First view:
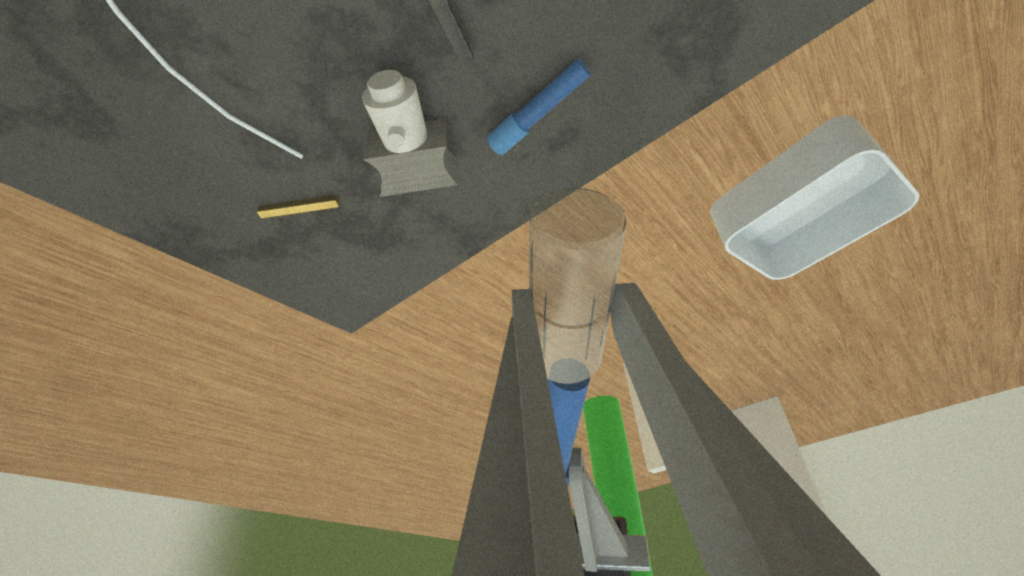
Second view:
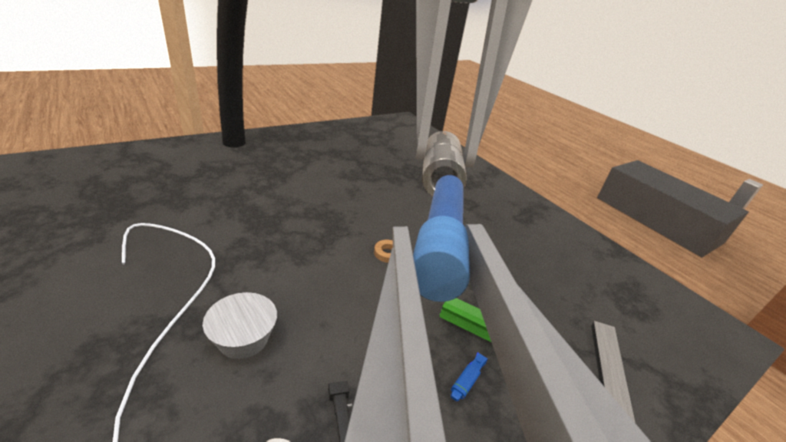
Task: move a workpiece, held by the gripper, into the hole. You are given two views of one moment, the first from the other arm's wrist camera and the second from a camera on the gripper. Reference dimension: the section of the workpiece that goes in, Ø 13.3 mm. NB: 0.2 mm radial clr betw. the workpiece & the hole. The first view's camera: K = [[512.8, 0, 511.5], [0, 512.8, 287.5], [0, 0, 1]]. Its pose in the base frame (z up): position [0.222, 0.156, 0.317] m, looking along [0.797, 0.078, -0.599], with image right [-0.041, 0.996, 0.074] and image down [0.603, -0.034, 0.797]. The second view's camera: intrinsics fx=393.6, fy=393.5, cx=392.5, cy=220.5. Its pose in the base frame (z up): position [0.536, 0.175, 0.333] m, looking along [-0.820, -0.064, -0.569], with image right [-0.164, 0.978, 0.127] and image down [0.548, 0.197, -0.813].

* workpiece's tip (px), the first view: (569, 374)
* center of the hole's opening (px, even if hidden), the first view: (564, 353)
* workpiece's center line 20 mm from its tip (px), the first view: (562, 410)
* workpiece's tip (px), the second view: (449, 188)
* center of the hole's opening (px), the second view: (444, 179)
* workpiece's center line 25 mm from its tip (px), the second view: (447, 206)
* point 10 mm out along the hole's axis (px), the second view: (444, 187)
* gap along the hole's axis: 11.4 mm
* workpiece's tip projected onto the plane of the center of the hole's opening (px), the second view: (448, 179)
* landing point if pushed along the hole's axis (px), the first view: (572, 353)
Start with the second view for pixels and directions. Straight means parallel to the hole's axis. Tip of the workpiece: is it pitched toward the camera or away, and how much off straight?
Away, 5°
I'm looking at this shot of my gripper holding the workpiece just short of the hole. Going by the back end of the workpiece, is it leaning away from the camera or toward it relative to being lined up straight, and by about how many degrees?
Toward the camera, 5°
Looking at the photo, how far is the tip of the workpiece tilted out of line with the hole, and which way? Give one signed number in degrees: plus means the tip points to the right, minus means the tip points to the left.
3°
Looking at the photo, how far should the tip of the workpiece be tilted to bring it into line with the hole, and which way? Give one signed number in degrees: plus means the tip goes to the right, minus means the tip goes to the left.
-3°
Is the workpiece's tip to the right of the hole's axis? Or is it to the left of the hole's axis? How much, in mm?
2.1 mm right
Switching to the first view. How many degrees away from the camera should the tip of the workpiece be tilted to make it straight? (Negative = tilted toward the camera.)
-5°
